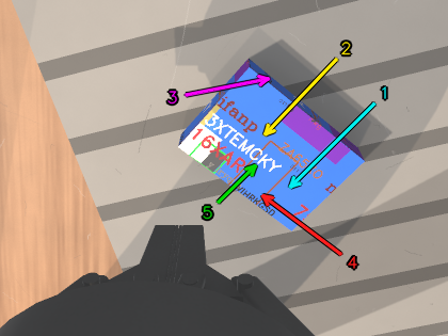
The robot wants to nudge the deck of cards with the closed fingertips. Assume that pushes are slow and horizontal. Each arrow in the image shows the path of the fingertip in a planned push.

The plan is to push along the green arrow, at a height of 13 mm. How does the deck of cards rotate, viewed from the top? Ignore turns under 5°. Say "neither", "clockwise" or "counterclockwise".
neither
